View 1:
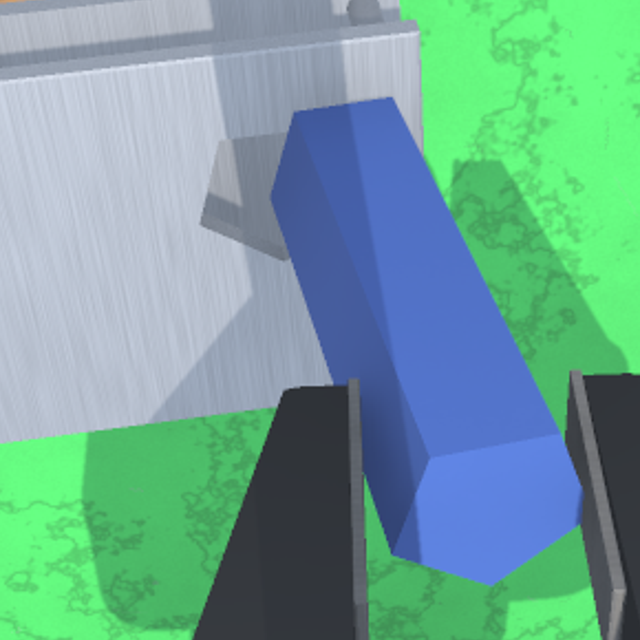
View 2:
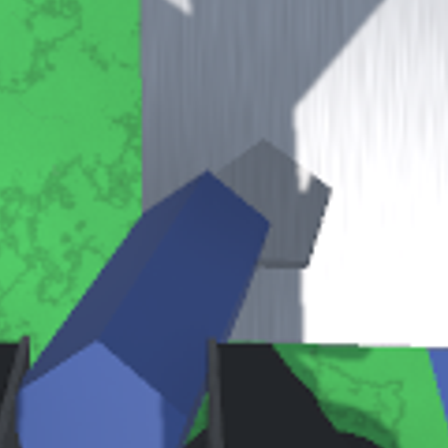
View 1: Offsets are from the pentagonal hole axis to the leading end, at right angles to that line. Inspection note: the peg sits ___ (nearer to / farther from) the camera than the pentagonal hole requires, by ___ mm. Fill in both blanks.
Nearer to, 3.8 mm

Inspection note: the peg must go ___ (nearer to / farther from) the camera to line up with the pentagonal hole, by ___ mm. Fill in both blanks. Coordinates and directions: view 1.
Farther from, 3.8 mm

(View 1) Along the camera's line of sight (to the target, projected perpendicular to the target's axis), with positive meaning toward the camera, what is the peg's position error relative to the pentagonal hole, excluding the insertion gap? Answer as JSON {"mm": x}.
{"mm": 3.8}

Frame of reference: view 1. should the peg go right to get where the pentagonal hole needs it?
no

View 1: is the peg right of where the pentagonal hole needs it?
yes

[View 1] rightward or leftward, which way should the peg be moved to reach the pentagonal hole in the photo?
leftward

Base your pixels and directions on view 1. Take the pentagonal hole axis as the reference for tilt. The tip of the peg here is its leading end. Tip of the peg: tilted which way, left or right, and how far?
5.4° to the left

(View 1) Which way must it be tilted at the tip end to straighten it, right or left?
right

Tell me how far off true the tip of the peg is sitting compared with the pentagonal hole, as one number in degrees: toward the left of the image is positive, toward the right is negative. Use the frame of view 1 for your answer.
5.4°
